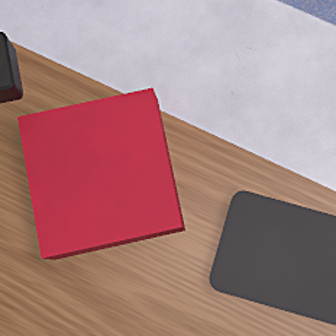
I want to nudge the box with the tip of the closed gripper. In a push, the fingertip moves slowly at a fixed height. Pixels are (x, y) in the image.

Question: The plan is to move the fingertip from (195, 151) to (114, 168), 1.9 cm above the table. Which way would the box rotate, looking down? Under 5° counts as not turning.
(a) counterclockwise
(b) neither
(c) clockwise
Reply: b
